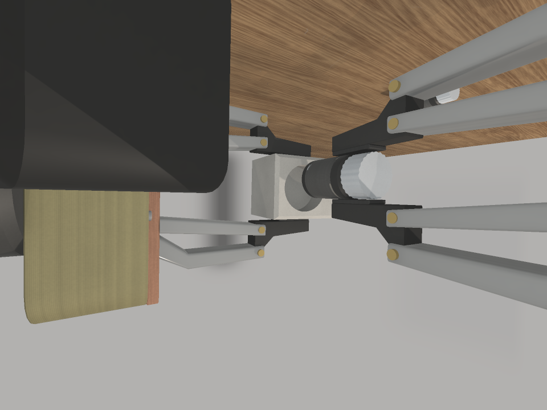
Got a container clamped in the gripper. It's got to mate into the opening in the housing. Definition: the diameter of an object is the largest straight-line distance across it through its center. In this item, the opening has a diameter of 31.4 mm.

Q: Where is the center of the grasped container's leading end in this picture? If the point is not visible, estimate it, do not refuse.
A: (315, 179)
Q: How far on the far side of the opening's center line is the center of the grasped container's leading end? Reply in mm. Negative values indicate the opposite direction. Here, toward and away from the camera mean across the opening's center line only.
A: 3.7
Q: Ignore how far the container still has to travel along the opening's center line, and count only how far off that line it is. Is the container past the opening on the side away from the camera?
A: Yes
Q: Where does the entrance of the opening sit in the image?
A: (305, 188)
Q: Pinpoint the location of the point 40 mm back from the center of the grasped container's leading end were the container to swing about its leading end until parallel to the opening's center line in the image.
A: (361, 176)
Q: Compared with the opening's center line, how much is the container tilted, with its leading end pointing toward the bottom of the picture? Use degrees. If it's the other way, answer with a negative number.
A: 0
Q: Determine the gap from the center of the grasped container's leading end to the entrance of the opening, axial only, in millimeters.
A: 6.9 mm
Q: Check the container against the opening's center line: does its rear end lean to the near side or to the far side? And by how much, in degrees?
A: Far side, 1 deg
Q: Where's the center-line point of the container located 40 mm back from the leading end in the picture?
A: (362, 176)
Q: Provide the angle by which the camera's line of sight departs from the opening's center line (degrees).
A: 33 deg
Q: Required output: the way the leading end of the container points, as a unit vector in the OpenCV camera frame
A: [-0.45, -0.04, 0.89]
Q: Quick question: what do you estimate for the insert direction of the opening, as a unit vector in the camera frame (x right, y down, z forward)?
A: [-0.43, -0.04, 0.90]
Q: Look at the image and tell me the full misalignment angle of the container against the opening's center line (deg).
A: 1 deg
